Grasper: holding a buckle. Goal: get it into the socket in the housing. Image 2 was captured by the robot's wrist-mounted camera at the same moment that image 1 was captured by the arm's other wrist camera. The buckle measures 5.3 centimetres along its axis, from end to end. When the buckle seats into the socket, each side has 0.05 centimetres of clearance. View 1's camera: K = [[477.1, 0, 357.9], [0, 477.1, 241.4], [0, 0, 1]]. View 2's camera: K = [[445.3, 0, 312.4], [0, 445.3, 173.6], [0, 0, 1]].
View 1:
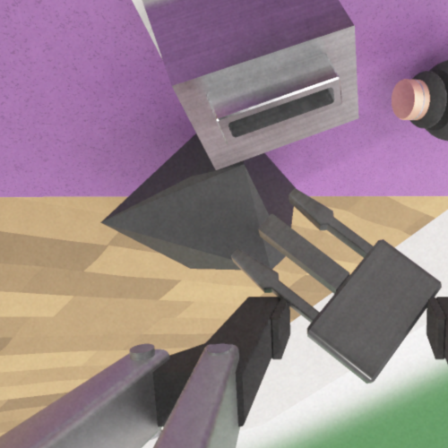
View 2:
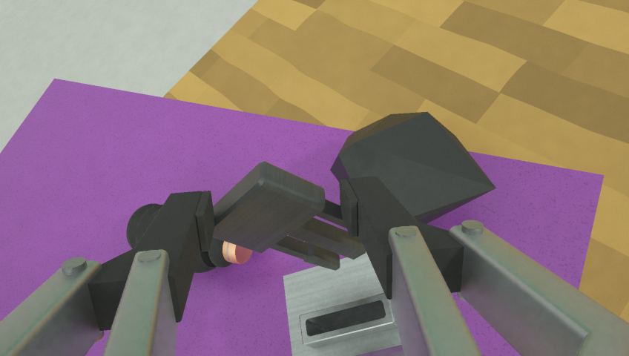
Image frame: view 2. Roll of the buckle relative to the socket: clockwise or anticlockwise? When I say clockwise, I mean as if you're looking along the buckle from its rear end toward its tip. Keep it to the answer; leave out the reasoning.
clockwise
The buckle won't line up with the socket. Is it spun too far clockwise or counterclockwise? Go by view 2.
It's spun 3° too far clockwise.
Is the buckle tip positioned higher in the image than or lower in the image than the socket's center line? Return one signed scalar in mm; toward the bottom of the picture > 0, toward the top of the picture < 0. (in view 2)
-18
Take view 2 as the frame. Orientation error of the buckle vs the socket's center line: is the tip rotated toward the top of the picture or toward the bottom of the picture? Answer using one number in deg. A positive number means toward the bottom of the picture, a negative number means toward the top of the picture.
4
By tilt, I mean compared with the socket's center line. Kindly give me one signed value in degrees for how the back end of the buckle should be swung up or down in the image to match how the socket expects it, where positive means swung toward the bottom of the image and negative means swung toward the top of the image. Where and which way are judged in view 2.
+4°
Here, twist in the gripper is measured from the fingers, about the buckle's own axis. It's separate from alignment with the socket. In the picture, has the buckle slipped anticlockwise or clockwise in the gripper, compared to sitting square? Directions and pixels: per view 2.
clockwise
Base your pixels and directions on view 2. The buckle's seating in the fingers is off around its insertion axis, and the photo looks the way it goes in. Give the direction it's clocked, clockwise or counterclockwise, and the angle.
clockwise, 10°
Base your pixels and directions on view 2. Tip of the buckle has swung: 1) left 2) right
2
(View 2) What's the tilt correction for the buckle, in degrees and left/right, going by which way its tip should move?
30° left
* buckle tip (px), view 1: (265, 224)
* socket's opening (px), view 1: (283, 112)
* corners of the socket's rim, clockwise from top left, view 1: (226, 123), (333, 86), (334, 102), (233, 138)
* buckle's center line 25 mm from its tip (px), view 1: (331, 274)
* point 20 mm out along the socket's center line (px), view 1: (307, 163)
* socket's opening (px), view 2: (344, 318)
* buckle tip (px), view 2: (360, 249)
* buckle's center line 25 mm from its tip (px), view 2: (303, 227)
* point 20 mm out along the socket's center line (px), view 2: (326, 307)
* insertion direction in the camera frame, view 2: [0.37, 0.46, 0.81]
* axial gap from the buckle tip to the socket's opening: 24 mm
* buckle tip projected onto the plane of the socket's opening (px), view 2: (377, 268)
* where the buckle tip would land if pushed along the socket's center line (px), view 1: (241, 163)
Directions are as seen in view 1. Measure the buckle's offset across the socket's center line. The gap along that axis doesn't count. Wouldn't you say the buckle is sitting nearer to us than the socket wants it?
No
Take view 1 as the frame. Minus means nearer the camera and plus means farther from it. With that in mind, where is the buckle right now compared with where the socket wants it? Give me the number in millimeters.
+15 mm
